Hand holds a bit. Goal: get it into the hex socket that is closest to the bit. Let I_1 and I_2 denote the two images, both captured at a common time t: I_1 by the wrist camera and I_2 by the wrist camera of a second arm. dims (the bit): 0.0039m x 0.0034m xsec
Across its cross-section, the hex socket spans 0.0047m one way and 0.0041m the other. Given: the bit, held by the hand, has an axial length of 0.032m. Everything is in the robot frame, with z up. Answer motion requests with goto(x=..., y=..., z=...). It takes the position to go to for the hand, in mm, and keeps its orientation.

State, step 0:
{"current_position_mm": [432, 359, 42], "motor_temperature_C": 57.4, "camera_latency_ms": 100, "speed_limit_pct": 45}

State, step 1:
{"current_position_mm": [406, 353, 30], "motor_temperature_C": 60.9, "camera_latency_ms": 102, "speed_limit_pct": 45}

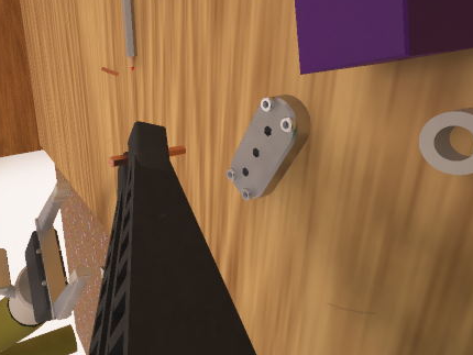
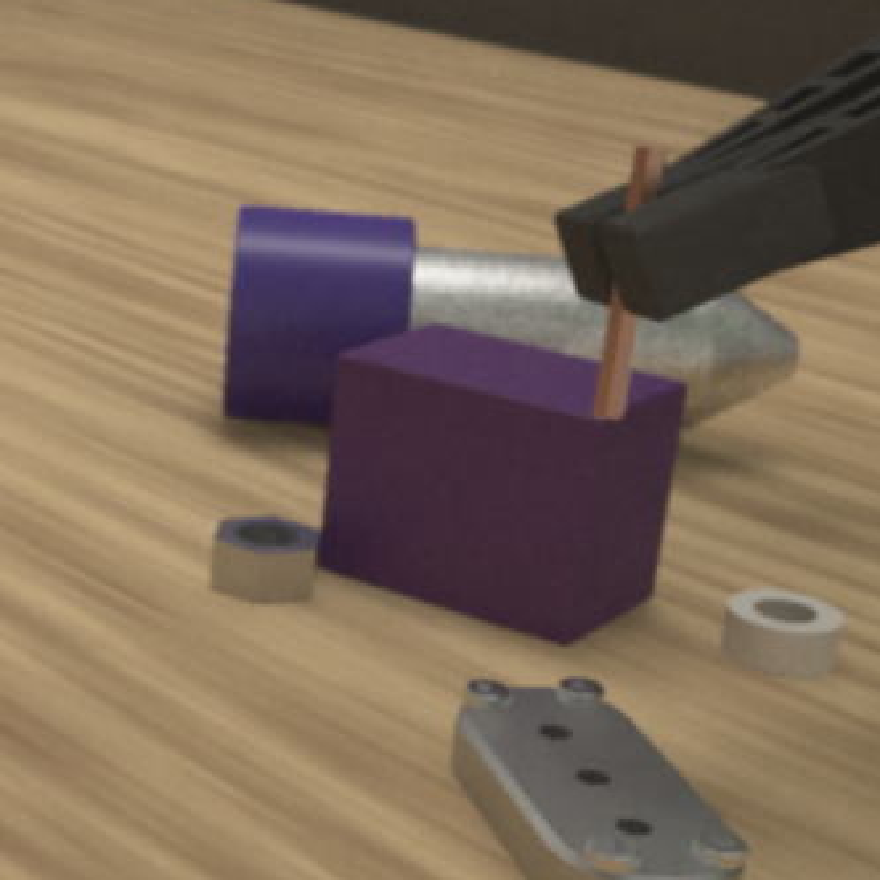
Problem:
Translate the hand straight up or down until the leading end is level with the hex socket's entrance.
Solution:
goto(x=406, y=353, z=-12)

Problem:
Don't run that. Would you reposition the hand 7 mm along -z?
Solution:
goto(x=406, y=353, z=23)

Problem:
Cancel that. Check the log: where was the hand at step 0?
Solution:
[432, 359, 42]
